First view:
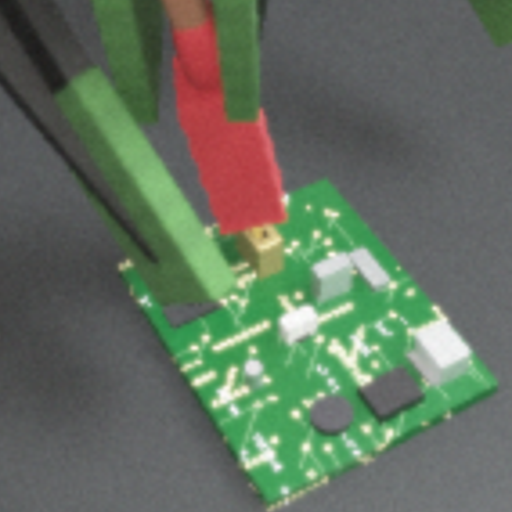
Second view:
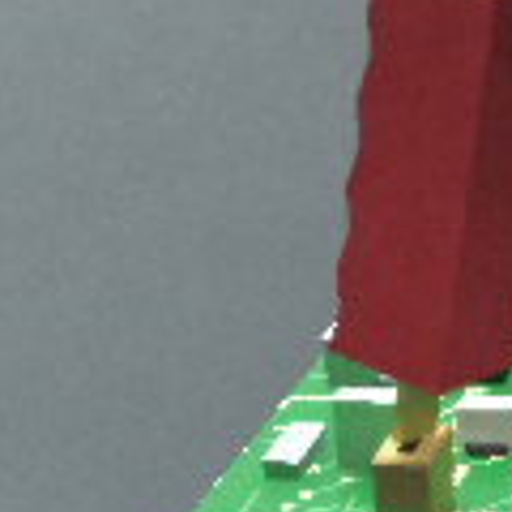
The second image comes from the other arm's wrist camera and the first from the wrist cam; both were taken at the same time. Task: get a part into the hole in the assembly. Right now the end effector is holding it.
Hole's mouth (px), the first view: (258,228)
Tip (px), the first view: (257,226)
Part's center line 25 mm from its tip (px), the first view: (231,141)
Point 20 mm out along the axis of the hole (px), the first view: (255,152)
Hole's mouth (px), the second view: (412,440)
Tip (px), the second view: (413,436)
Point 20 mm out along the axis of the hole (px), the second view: (399,230)
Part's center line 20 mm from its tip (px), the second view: (442,229)
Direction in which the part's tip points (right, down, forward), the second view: [-0.13, 0.89, 0.43]
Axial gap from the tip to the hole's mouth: 0.5 mm
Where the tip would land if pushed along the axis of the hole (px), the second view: (413,440)
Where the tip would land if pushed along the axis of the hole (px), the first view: (257,228)

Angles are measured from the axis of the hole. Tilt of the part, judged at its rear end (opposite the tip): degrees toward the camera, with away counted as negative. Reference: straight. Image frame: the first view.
5.3°

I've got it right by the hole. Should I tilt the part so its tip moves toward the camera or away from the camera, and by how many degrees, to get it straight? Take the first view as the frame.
Tip toward the camera, 5.3°

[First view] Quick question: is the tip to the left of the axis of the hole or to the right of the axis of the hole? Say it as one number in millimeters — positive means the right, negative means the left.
-0.1

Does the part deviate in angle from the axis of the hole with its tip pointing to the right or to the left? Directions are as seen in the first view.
Right

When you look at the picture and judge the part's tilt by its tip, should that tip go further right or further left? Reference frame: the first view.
The tip should go further left.

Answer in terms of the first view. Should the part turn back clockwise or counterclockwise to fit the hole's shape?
counterclockwise

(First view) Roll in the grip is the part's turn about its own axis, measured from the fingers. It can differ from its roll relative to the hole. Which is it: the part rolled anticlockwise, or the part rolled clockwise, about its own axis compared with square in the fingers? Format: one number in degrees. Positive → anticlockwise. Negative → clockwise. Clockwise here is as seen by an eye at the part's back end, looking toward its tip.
7.1

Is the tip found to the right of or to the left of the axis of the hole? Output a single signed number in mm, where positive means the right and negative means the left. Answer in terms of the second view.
0.1
